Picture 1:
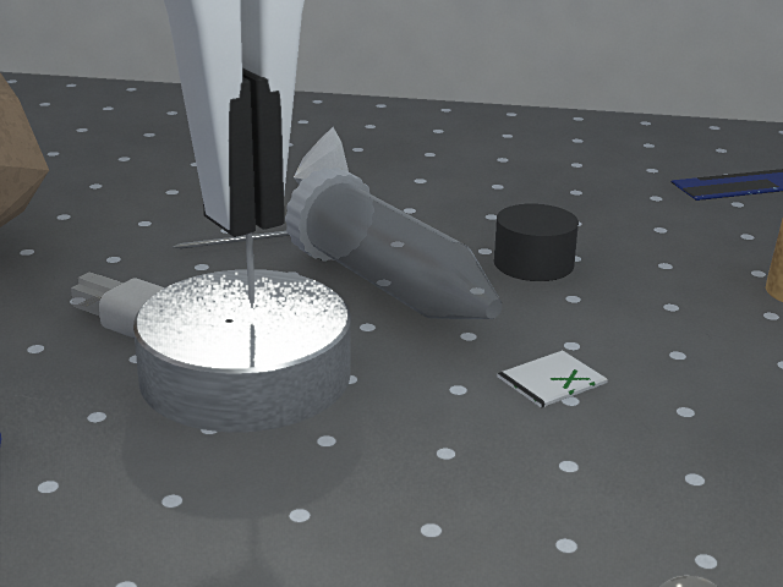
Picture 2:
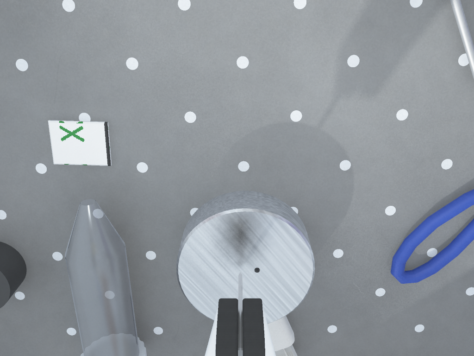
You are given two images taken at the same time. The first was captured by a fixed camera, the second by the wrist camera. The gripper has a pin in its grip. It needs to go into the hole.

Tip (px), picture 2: (240, 272)
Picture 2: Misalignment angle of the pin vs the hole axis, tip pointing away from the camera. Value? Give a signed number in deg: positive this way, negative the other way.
0
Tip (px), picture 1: (252, 308)
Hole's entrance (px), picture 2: (257, 270)
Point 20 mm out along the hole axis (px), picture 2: (258, 298)
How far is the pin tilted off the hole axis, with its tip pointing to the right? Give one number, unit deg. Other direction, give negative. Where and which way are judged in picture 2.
0
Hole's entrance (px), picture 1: (229, 321)
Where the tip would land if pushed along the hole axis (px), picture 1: (252, 314)
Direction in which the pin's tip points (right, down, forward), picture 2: [0.00, -0.37, 0.93]
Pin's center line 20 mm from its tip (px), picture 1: (249, 243)
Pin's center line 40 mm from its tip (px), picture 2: (240, 337)
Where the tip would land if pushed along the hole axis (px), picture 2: (240, 269)
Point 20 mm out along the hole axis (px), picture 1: (225, 256)
